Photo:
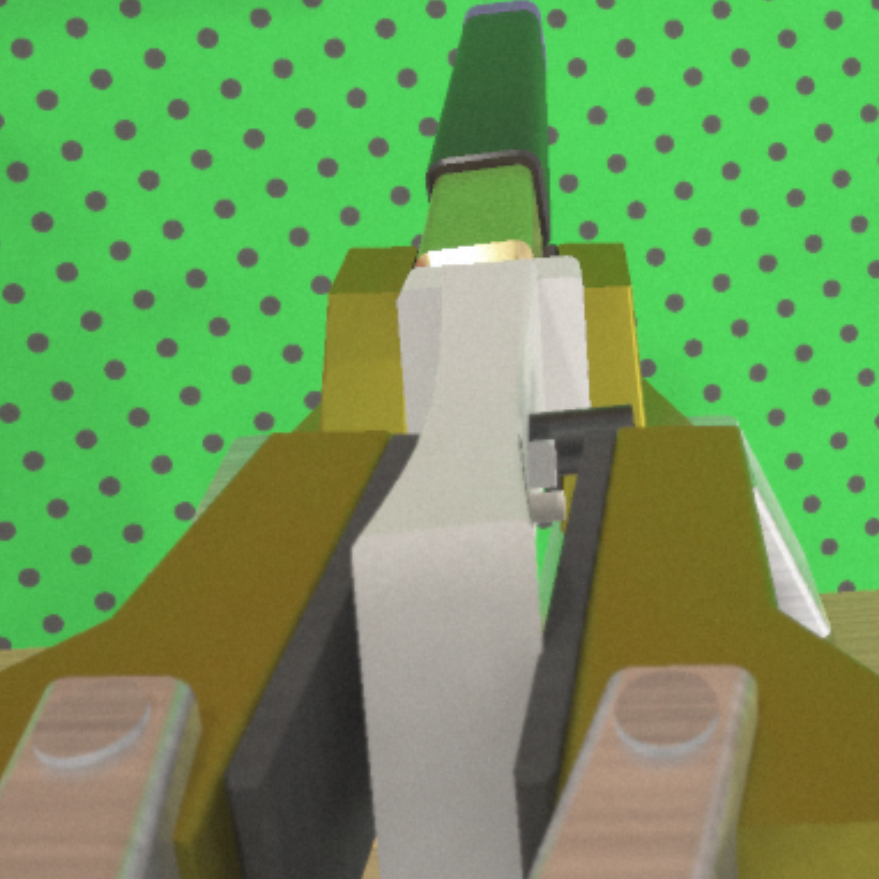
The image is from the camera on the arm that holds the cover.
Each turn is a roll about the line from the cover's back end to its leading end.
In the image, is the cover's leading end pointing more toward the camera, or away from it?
away
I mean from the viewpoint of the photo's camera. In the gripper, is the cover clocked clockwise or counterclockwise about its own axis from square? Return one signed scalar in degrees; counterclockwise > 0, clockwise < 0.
2
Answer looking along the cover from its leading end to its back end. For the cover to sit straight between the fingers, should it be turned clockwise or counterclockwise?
counterclockwise
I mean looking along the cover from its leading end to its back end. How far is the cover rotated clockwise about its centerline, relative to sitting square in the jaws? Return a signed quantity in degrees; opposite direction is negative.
2
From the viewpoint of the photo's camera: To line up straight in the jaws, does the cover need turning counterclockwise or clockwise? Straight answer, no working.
clockwise
